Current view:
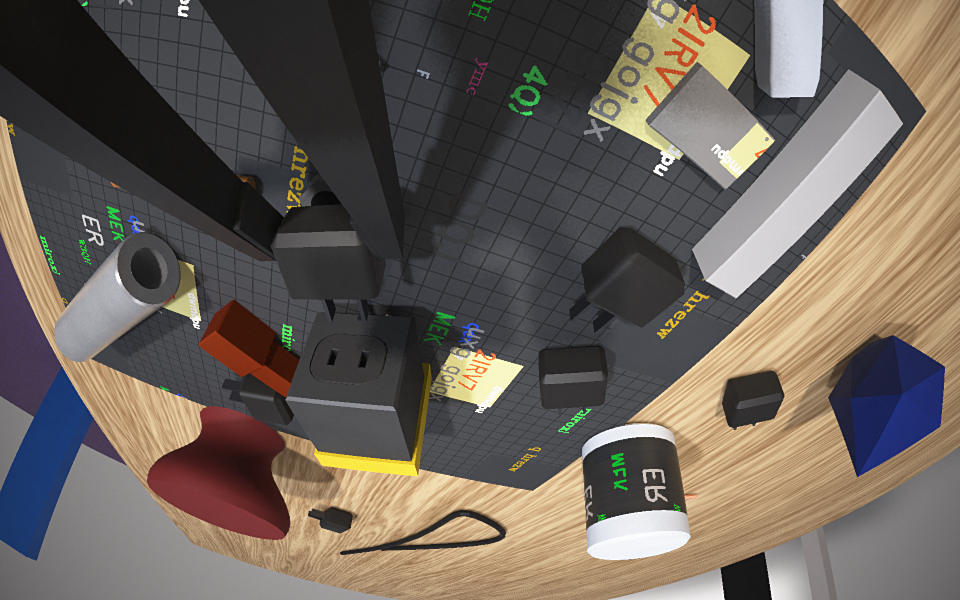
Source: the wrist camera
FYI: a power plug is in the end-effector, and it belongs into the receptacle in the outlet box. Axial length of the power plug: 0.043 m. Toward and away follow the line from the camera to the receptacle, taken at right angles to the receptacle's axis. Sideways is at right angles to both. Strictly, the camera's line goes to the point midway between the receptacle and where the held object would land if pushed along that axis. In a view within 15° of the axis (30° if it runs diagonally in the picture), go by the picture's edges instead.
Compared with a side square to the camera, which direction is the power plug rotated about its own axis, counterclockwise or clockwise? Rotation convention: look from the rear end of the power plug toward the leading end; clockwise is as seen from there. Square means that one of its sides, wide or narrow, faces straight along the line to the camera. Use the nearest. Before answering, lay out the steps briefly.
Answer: Across its leading end, its midline runs from (330, 316) to (368, 316)
Square to the camera, that would run from (330, 322) to (367, 310)
So it's rolled about 24° clockwise
=> clockwise
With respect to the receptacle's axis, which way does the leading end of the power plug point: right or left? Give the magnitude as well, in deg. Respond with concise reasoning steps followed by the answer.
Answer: Leading end at (349, 316)
30 mm back along its center line: (330, 251)
If it were straight, that would be at (330, 251)
The difference has a component of 0.0 px right
At about 3.16 px/mm, that's 0.0 / 3.16 = 0.0 mm
Its rear end leans asin(0.0 / 30) = 0° that way
=> 0 degrees
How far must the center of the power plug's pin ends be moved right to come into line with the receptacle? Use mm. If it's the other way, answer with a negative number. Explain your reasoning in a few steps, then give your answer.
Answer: Leading end at (349, 316), receptacle at (348, 357)
Gap along the axis ≈ 19.0 mm
Pushed straight in, it lands at (359, 349)
Its miss has a component of 13.4 px right
Scale that way ≈ 2.56 px/mm
Offset = 13.4 / 2.56 = 5.2 mm
=> -5.2
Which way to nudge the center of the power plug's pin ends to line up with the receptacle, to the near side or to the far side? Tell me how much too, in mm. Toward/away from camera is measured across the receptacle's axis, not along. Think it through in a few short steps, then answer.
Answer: Leading end at (349, 316), receptacle at (348, 357)
Gap along the axis ≈ 19.0 mm
Pushed straight in, it lands at (359, 349)
Its miss has a component of 4.6 px to the far side
Scale that way ≈ 1.98 px/mm
Offset = 4.6 / 1.98 = 2.3 mm
=> 2.3 mm to the near side
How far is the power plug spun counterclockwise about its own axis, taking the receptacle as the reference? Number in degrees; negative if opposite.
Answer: 3
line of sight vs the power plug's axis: 45 degrees
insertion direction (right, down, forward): [0.00, 0.70, 0.71]
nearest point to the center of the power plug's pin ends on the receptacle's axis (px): (336, 325)
